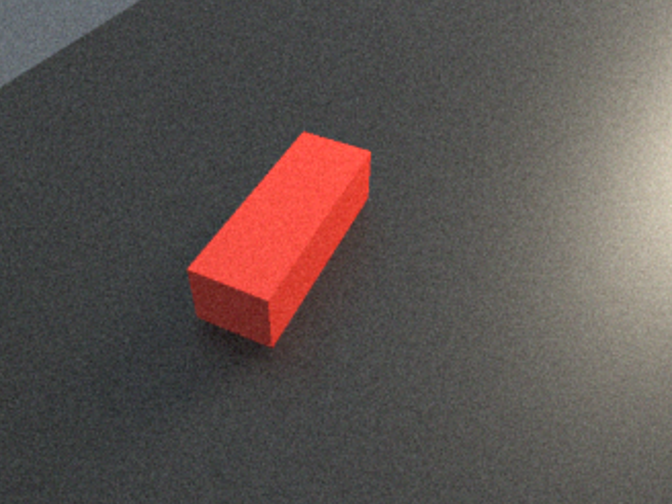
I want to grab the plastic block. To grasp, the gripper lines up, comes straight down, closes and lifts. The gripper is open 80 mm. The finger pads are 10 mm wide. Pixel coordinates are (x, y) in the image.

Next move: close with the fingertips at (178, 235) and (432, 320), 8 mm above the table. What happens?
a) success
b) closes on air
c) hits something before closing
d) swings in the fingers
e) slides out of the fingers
a
